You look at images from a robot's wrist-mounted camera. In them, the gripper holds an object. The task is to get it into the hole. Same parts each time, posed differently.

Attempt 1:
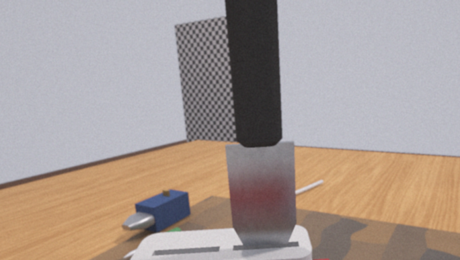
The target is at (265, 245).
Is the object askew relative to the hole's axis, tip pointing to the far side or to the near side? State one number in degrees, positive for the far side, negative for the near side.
0
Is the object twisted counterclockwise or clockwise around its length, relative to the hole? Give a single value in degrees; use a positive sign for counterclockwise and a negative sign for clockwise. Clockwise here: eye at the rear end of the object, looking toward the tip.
0
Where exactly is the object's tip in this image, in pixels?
(265, 244)
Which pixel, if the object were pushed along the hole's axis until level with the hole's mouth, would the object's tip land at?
(265, 245)

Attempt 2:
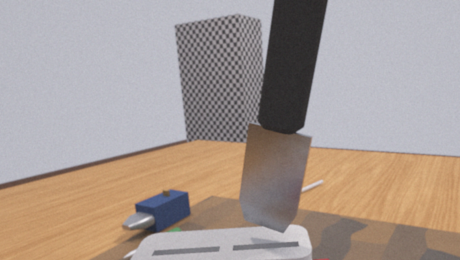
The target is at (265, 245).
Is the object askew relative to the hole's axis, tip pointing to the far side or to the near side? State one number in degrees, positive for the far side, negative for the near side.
2
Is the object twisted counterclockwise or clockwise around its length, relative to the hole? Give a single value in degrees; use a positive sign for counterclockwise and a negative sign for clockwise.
-24
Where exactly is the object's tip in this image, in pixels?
(264, 226)
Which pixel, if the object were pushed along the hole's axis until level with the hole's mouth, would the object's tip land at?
(264, 237)

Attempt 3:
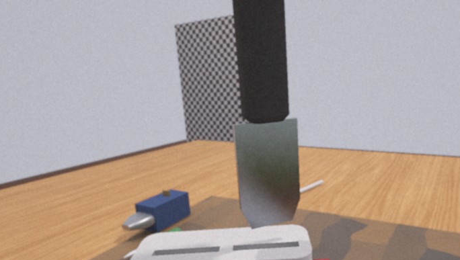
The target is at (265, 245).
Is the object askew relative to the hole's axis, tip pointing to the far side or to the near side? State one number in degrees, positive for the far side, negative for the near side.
-3
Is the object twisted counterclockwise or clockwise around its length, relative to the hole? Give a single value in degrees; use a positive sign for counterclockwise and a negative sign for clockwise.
19
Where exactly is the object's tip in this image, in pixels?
(272, 224)
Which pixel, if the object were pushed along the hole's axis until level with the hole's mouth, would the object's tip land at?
(273, 241)

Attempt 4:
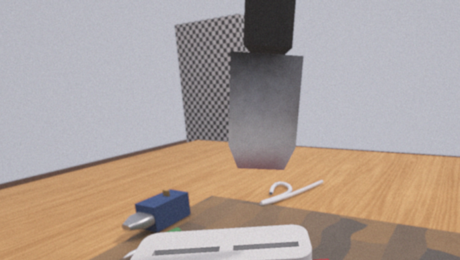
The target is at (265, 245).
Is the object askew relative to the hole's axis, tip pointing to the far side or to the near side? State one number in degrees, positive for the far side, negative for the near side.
0
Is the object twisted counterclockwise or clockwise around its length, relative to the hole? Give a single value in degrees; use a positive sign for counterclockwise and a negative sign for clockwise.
2
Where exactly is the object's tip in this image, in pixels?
(260, 168)
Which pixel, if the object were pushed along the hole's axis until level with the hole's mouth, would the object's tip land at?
(265, 242)

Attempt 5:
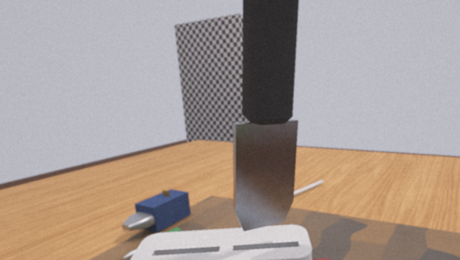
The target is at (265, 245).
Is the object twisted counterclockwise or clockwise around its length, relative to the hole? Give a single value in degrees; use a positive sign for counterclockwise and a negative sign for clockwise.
26
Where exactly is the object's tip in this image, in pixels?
(263, 226)
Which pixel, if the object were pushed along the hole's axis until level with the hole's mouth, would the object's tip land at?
(265, 245)

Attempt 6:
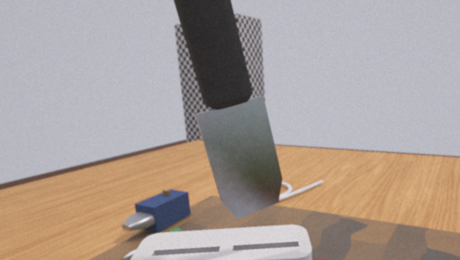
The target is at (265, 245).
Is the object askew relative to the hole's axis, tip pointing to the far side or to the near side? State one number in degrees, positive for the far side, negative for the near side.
0
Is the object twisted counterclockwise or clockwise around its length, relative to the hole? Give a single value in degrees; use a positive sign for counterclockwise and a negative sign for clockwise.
21
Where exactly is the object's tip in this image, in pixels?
(257, 210)
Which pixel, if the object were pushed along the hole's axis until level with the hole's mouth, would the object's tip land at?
(260, 246)

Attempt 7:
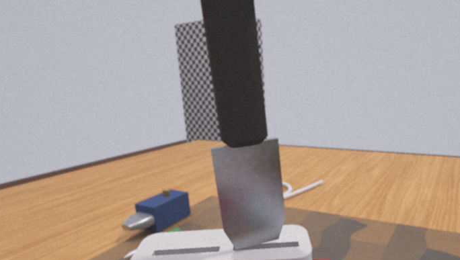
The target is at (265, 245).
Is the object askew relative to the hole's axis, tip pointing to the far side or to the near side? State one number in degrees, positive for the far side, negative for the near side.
-1
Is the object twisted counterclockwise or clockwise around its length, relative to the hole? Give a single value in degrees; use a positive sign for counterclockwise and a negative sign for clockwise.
14
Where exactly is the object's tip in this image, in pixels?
(257, 243)
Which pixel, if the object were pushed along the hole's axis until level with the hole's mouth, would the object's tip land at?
(257, 246)

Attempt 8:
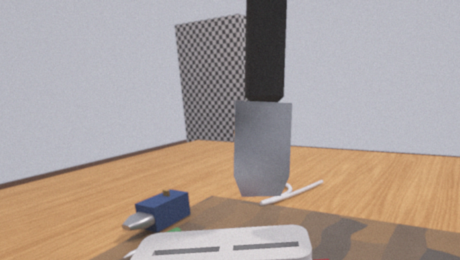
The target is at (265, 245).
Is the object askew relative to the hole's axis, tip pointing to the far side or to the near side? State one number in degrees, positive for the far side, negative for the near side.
-10
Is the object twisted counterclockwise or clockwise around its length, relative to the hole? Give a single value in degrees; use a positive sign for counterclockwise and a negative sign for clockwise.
9
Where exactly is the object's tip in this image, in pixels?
(261, 196)
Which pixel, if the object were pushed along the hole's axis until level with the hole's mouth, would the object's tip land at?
(262, 222)
